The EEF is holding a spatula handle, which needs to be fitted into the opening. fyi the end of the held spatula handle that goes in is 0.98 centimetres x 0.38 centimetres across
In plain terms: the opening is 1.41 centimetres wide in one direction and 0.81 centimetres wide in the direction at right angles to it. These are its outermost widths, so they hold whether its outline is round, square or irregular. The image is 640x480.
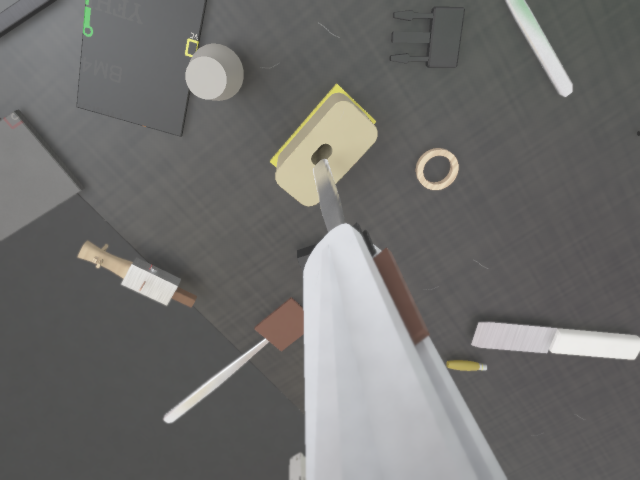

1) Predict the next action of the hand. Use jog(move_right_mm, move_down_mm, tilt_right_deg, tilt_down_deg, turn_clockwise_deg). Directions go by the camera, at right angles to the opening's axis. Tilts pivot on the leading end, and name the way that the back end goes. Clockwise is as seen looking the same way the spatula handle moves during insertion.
jog(1.7, -1.9, -2, -2, -5)
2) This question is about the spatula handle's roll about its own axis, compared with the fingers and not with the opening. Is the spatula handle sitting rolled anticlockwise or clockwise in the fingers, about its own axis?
clockwise
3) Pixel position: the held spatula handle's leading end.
(319, 163)
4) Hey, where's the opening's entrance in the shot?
(321, 154)
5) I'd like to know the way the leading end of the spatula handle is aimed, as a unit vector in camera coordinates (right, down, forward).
[-0.08, -0.44, 0.89]
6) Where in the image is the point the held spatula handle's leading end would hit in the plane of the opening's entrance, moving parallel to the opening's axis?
(318, 158)
